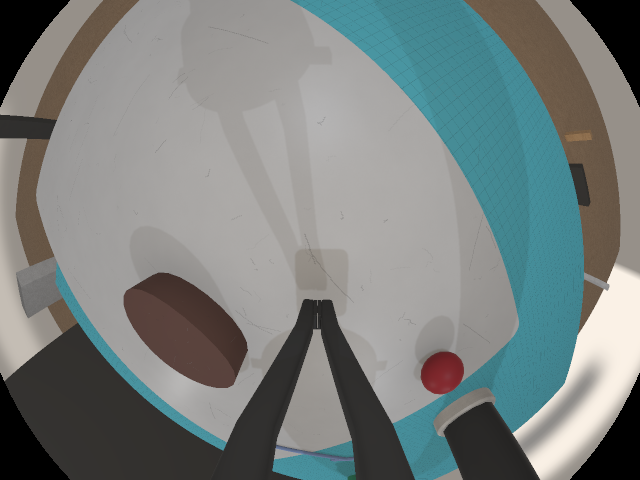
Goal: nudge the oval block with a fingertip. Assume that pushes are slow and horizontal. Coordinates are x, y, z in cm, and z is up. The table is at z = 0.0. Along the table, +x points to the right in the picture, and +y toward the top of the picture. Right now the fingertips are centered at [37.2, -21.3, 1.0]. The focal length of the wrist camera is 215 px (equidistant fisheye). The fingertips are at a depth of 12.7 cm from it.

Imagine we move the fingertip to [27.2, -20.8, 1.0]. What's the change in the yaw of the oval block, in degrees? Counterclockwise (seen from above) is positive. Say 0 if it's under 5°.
16

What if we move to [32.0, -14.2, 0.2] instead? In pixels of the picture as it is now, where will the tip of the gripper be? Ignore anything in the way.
[230, 188]

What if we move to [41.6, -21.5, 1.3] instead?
[388, 309]

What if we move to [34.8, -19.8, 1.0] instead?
[277, 284]
